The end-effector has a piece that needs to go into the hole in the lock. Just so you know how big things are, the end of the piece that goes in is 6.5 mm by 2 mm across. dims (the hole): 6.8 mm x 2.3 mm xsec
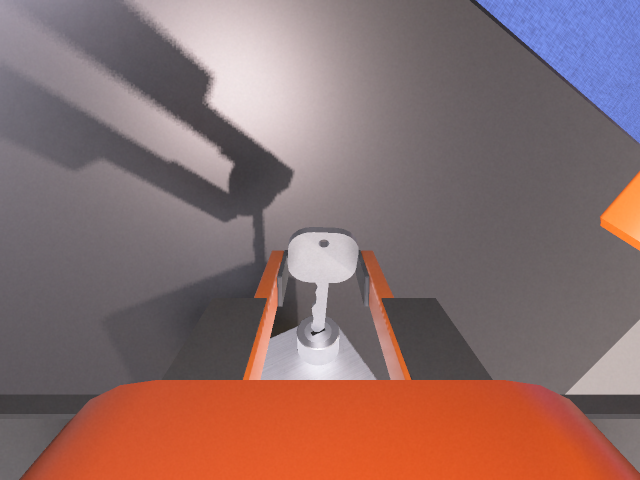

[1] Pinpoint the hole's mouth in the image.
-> (318, 331)

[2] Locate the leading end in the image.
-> (316, 330)

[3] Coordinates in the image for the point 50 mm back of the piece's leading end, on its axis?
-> (323, 250)

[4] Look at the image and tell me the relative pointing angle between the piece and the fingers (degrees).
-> 62°

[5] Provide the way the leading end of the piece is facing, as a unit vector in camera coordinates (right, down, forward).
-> [-0.05, 0.74, 0.67]

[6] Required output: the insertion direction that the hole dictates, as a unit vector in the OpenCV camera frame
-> [0.01, 0.74, 0.67]

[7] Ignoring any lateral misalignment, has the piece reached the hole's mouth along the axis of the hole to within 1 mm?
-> yes

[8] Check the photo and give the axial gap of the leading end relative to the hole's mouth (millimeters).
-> 0.2 mm

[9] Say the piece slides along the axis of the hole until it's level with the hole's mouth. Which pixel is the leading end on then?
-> (316, 330)

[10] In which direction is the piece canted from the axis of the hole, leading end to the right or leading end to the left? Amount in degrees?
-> left, 3°

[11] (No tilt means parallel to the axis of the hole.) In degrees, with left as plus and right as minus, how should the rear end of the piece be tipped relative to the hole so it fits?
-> +3°

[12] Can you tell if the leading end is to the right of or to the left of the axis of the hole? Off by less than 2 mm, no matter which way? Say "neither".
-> neither

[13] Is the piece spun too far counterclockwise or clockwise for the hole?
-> Clockwise

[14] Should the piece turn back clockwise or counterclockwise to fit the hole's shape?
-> counterclockwise
